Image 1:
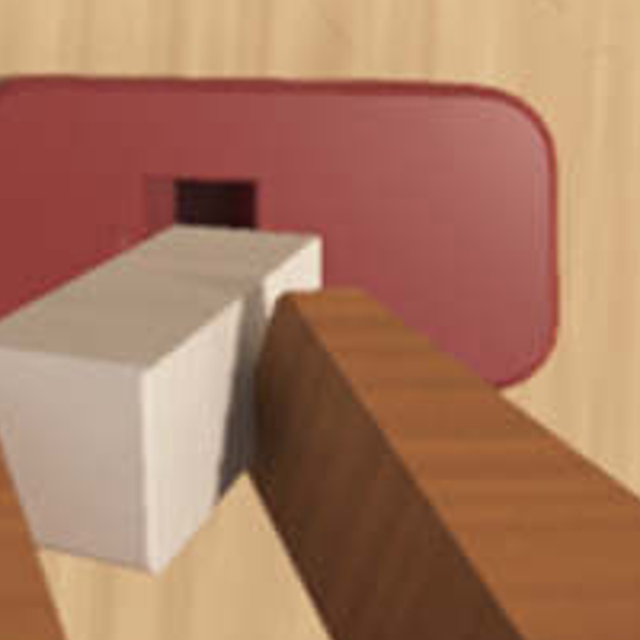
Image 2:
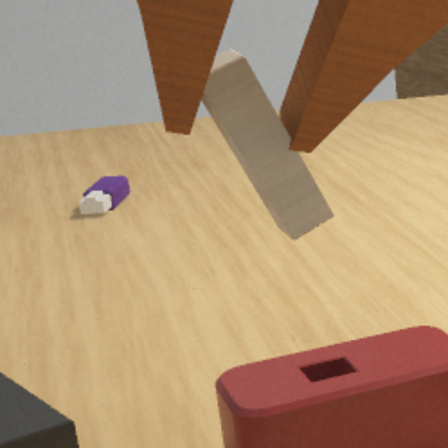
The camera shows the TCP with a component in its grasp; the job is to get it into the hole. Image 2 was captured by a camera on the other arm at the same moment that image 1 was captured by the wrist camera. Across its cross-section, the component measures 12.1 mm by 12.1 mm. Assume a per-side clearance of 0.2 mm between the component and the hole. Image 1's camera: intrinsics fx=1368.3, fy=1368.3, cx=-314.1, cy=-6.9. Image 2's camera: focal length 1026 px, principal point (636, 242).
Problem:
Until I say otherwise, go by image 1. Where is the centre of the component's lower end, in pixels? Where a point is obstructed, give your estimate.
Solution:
(248, 298)
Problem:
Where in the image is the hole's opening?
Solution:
(199, 233)
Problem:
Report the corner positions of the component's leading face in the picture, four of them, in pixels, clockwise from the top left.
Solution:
(181, 230), (314, 240), (318, 370), (185, 353)
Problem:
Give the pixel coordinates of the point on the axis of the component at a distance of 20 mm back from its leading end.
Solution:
(182, 351)
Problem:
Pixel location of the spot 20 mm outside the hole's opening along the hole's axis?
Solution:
(226, 258)
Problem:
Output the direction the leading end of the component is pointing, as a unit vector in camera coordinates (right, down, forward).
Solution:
[0.59, -0.02, 0.81]
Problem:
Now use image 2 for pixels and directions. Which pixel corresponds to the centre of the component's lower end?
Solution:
(306, 223)
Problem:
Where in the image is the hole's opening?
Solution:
(328, 368)
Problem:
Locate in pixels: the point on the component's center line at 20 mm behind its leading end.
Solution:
(269, 158)
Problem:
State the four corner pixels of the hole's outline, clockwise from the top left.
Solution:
(298, 366), (343, 356), (357, 371), (311, 382)
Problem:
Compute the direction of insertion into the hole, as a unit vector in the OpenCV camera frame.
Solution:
[0.02, 0.96, 0.29]
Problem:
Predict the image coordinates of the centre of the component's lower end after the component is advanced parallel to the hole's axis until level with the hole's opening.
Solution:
(323, 370)
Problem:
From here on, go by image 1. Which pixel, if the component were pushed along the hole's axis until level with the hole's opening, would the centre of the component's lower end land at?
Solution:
(187, 236)
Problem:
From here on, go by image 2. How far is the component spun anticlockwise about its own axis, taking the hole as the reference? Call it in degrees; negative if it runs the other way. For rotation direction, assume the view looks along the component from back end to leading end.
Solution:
1
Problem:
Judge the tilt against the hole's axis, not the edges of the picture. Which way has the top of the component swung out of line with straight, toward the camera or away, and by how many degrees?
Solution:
Toward the camera, 10°
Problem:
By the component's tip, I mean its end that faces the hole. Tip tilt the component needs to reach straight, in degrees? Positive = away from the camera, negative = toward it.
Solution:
-10°
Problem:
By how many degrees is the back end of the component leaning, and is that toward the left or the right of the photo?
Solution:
21°, toward the left.
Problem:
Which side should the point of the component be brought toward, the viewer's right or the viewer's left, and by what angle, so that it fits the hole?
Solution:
The viewer's left, 21°
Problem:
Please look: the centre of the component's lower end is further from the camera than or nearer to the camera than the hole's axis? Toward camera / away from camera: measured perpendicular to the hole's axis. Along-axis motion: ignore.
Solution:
Nearer
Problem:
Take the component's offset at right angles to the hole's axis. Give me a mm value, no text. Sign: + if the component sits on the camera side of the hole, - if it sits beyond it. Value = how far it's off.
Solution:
1
